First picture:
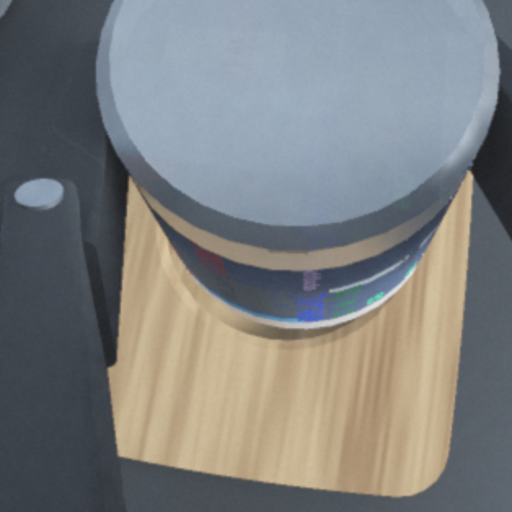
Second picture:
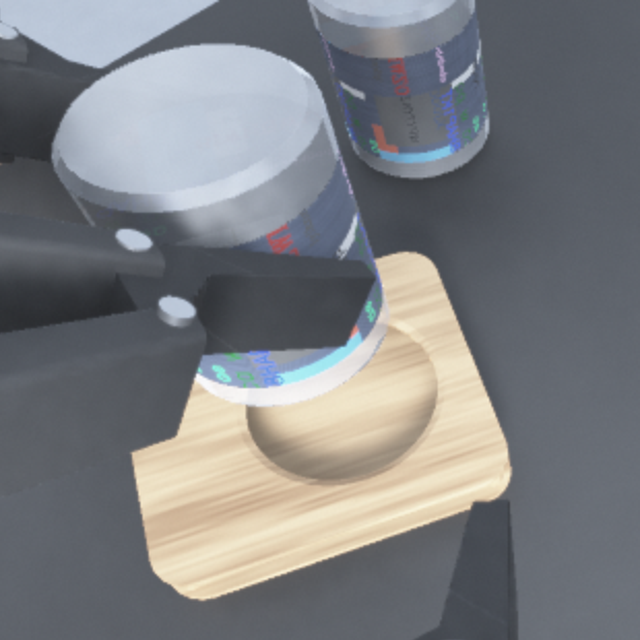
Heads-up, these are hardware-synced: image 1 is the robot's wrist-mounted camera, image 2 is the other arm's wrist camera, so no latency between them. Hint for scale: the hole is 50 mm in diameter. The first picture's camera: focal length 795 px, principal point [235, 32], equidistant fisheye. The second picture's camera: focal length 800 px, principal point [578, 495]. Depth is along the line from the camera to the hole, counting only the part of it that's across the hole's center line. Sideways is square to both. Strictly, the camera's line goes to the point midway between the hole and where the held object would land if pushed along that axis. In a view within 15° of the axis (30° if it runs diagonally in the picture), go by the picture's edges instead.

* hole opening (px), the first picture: [287, 220]
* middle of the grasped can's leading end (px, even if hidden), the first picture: [301, 198]
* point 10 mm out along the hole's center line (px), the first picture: [290, 206]
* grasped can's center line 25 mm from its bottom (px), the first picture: [299, 142]
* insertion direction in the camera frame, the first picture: [-0.02, 0.49, 0.87]
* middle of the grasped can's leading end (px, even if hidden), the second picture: [290, 331]
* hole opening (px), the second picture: [341, 393]
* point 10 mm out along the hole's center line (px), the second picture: [330, 371]
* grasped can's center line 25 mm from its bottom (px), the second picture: [248, 245]
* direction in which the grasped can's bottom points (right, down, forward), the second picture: [0.03, 0.52, 0.85]
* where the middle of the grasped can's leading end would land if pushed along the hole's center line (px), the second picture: [326, 400]
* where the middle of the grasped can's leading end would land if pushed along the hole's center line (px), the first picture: [288, 239]
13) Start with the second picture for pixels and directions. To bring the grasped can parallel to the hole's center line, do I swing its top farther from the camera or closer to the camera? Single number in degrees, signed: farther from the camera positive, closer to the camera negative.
-6
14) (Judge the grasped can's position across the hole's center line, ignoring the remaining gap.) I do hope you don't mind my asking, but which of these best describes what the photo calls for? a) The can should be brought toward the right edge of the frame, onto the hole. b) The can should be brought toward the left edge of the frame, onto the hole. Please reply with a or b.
a
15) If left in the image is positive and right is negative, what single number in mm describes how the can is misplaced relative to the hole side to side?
+4.2 mm
